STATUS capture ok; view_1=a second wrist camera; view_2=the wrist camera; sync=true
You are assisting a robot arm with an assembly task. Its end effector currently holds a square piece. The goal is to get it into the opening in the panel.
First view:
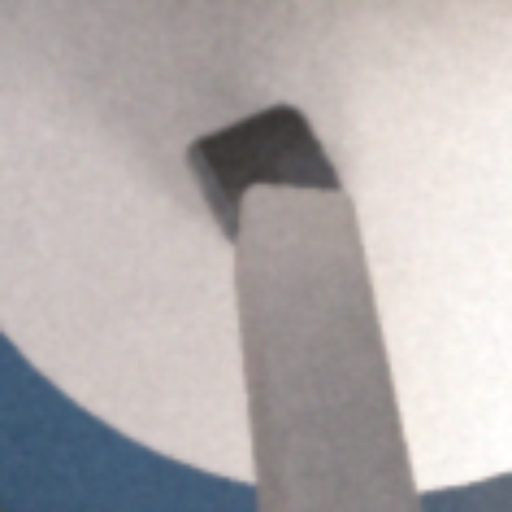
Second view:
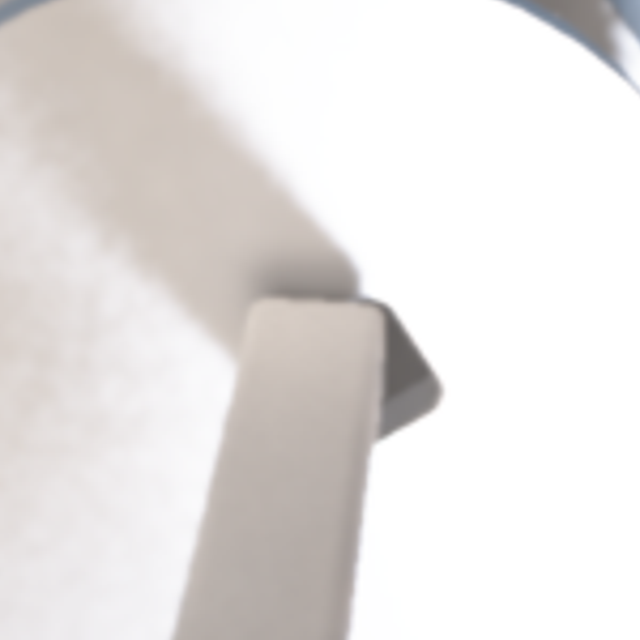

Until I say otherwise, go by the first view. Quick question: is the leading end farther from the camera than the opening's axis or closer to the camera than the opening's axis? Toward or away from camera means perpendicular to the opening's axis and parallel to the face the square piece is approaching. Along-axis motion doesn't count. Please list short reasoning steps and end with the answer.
The first view: leading end at (293, 237), opening at (265, 178)
The second view: leading end at (315, 362), opening at (352, 381)
Let g be the gap along the axis, d the offset away from the first view's camera, and s the offset to the right in the first view
s ≈ 2.7 mm
In the first view it looks 4.2 mm out along the axis: 0.43 g + 0.9 d - 0.02 s = 4.2
In the second view it looks -1.6 mm out along the axis: 0.49 g - 0.86 d - 0.14 s = -1.6
Solving: g = 3.2 mm, d = 3.2 mm
So: Farther

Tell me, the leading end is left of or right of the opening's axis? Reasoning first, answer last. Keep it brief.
Leading end at (293, 237), opening at (265, 178)
Gap along the axis ≈ 3.2 mm
Pushed straight in, it lands at (295, 219)
Its miss has a component of 34.8 px right
Scale that way ≈ 12.69 px/mm
Offset = 34.8 / 12.69 = 2.7 mm
So: Right

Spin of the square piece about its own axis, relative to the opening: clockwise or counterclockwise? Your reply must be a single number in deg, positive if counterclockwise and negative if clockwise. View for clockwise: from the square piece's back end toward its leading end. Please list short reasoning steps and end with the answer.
Across its leading end, its midline runs from (237, 233) to (348, 242)
Matched to the opening, that would run from (243, 261) to (343, 214)
So it's rolled about 33° clockwise
So: -33

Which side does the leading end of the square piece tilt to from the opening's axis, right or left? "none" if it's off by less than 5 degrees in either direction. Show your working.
Leading end at (293, 237)
30 mm back along its center line: (329, 465)
If it were straight, that would be at (268, 451)
The difference has a component of 62.7 px right
At about 15.42 px/mm, that's 62.7 / 15.42 = 4.1 mm
Its back end leans asin(4.1 / 30) = 8° that way, so its leading end points left
So: Left
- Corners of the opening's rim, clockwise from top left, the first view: (183, 149), (293, 102), (347, 206), (239, 250)
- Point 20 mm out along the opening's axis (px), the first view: (246, 303)
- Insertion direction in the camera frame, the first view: [0.00, -0.54, 0.84]
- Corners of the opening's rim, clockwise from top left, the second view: (253, 363), (377, 292), (449, 399), (327, 466)
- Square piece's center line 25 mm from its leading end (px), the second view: (279, 565)
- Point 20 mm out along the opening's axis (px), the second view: (374, 543)
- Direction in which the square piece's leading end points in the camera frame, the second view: [0.14, -0.52, 0.84]
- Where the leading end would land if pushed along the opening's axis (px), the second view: (312, 339)

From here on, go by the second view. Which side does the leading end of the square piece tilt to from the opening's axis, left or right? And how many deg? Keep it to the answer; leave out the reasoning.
Right, 8 degrees

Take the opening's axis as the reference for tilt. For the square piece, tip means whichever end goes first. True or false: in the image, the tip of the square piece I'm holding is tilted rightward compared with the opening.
True
